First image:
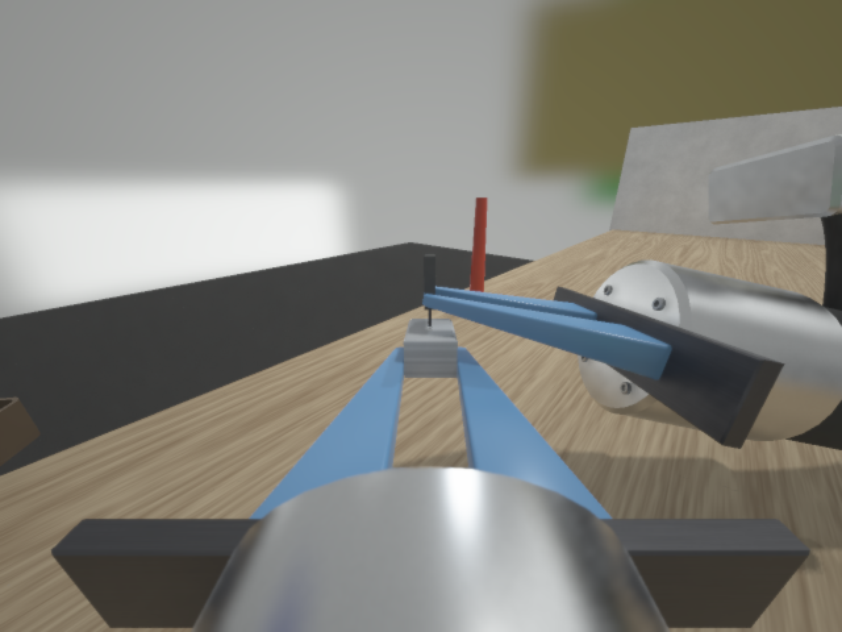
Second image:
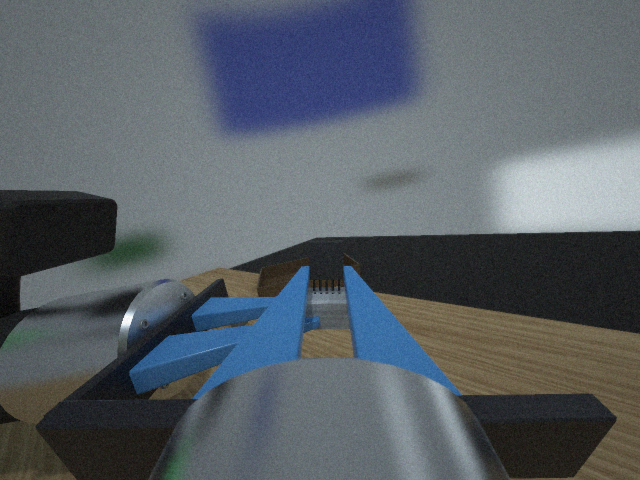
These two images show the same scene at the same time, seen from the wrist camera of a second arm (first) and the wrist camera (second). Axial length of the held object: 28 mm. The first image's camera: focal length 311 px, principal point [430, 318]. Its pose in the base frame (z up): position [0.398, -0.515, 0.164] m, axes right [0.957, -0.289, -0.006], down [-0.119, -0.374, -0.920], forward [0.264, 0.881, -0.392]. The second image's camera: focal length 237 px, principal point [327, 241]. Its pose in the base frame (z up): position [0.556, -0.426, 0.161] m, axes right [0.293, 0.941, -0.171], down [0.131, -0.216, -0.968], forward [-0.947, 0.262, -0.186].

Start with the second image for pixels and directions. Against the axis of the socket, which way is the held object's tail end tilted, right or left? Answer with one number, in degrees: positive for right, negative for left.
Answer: 0.0
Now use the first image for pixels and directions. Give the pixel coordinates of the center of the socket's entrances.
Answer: [429, 325]
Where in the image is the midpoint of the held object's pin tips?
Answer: [429, 321]
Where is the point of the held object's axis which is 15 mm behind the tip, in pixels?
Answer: [429, 287]
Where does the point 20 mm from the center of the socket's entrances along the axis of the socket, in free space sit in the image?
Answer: [429, 279]
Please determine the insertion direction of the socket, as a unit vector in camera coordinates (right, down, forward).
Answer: [0.00, 0.97, 0.24]
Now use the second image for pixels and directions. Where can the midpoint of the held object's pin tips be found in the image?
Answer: [326, 290]
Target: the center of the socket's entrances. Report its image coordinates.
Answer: [326, 293]
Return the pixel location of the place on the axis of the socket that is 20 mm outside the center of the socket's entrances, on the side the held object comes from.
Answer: [326, 258]
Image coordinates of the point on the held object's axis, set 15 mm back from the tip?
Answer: [326, 264]
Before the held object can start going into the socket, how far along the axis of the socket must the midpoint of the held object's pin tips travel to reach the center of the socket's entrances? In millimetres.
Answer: 1.6 mm
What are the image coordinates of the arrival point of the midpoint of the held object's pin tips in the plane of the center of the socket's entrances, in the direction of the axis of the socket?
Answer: [326, 293]
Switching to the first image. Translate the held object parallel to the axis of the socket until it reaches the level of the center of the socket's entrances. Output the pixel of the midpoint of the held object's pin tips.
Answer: [429, 325]
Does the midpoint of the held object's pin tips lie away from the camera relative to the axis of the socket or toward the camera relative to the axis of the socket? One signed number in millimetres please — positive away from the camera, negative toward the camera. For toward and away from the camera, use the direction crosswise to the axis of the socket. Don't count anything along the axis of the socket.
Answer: -0.1
